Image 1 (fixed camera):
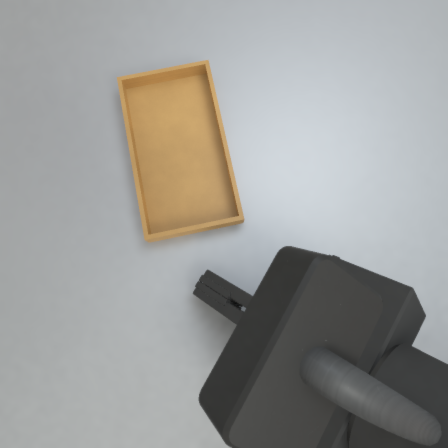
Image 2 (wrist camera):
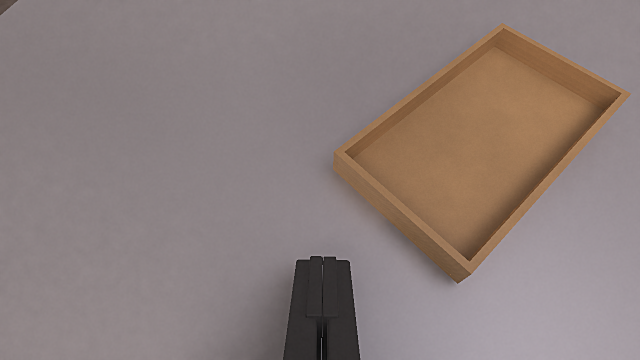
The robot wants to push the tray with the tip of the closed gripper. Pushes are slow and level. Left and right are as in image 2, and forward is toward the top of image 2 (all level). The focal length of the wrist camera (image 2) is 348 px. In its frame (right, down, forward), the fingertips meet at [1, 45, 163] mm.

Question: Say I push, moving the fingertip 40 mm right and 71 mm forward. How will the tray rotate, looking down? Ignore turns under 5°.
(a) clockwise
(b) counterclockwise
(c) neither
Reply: a
